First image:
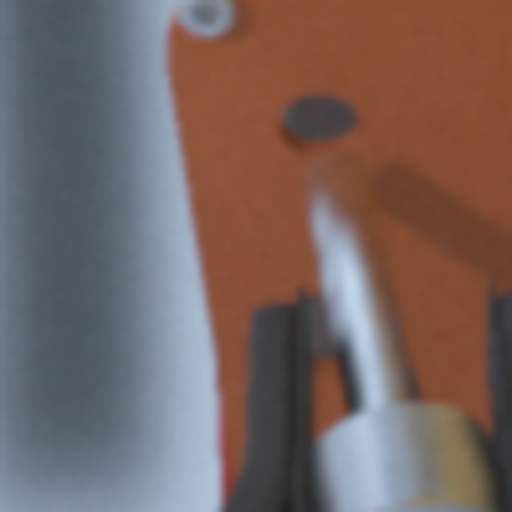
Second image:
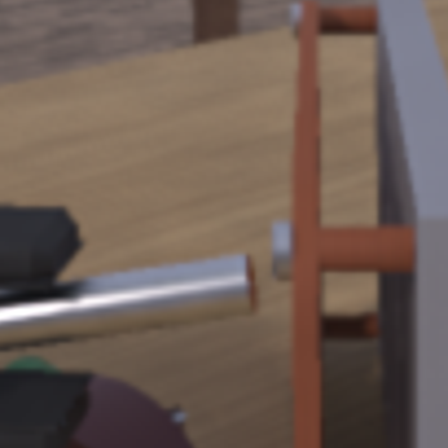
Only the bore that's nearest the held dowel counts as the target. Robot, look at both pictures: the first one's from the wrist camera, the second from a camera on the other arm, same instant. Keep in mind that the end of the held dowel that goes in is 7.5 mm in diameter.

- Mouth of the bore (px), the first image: (319, 126)
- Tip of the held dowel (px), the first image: (334, 175)
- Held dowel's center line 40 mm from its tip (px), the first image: (397, 467)
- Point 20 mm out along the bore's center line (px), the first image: (317, 248)
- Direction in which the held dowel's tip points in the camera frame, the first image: [-0.16, -0.63, 0.76]
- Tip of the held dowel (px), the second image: (251, 284)
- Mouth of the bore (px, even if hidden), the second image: (295, 280)
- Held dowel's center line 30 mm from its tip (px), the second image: (11, 319)
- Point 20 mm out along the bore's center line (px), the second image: (129, 284)
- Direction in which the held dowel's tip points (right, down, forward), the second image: [0.99, -0.15, -0.01]
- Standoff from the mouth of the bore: 6 mm
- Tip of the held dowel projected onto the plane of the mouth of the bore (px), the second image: (296, 283)
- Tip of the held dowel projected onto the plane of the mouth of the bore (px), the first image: (335, 144)

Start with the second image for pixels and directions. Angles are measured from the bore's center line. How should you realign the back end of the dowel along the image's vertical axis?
Tilt it up

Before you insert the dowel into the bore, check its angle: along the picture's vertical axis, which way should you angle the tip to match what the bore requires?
Down

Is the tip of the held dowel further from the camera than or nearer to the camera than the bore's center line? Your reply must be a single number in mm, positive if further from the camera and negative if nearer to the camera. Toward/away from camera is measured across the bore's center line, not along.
+3

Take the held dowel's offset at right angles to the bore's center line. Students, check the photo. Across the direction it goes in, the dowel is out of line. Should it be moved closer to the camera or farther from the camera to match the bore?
Closer

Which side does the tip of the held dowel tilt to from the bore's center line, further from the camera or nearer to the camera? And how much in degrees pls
Nearer, 5°
